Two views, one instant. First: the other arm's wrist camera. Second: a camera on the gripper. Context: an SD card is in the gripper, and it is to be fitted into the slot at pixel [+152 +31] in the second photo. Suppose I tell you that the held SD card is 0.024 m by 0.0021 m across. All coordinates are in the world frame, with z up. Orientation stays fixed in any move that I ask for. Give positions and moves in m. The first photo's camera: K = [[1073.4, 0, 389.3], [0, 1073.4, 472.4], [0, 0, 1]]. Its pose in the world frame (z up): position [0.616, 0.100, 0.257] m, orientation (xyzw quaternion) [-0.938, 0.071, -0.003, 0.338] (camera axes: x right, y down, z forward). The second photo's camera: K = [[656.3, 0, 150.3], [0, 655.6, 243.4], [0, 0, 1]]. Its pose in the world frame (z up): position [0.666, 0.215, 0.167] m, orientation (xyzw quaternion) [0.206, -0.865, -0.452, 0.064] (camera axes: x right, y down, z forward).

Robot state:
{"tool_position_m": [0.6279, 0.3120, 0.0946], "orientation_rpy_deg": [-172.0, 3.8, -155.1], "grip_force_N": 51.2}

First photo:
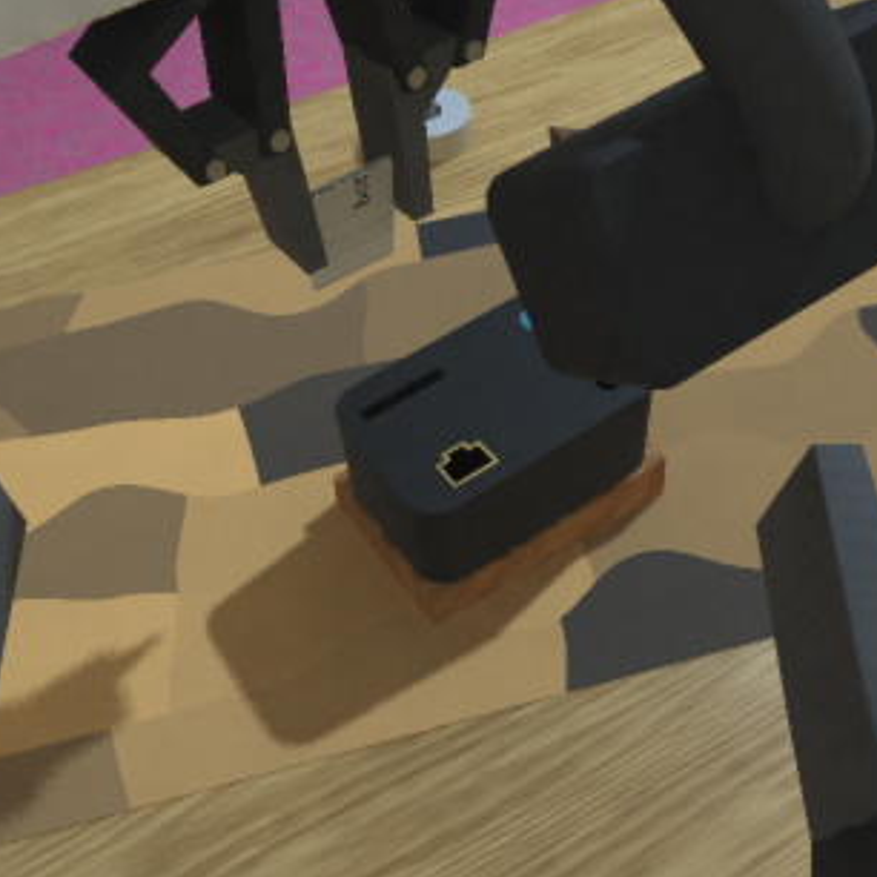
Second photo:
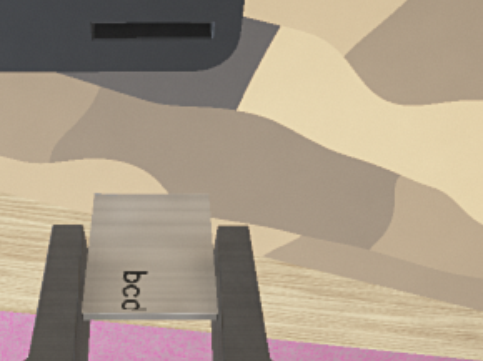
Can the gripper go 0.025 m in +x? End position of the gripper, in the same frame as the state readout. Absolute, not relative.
[0.6529, 0.3120, 0.0946]
